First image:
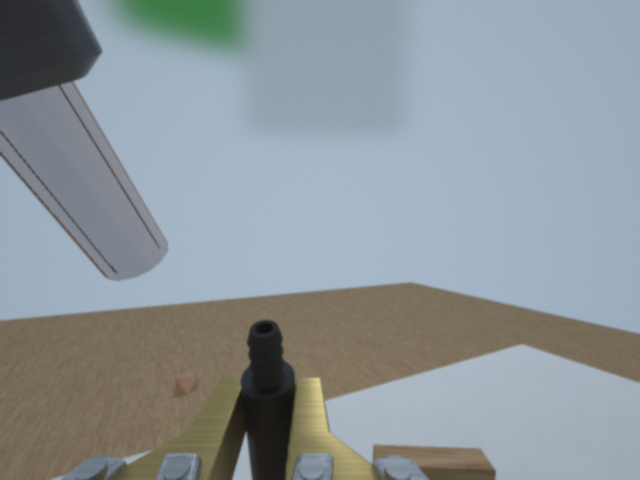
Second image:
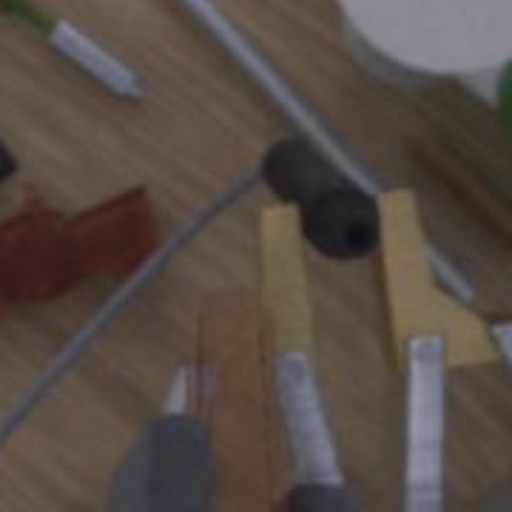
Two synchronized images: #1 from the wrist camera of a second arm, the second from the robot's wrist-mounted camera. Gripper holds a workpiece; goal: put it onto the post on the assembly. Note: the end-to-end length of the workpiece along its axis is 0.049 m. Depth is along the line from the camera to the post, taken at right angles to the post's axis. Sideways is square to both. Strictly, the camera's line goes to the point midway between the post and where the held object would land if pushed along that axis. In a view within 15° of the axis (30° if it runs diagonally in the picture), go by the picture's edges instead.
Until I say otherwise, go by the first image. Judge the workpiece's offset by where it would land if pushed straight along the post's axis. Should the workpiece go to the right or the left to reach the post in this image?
The right
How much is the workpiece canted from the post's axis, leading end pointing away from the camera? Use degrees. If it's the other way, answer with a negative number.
18.0
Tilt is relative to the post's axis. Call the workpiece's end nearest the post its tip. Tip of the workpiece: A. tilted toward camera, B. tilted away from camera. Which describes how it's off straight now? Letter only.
B
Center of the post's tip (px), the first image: (264, 328)
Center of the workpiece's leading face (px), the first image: (136, 257)
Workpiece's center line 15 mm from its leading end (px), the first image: (90, 192)
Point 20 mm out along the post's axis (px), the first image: (258, 250)
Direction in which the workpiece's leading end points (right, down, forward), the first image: [0.09, 0.74, 0.67]
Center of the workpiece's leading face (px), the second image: (230, 322)
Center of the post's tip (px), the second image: (357, 237)
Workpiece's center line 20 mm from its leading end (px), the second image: (232, 417)
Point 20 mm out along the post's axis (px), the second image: (381, 262)
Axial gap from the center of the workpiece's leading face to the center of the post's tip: 21 mm
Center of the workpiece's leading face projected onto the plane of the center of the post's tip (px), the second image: (221, 289)
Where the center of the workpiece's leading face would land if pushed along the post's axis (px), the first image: (156, 344)
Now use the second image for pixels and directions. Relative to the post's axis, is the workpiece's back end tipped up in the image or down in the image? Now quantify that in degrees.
22.0° down
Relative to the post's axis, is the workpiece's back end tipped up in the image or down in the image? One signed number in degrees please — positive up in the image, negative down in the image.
-22.0
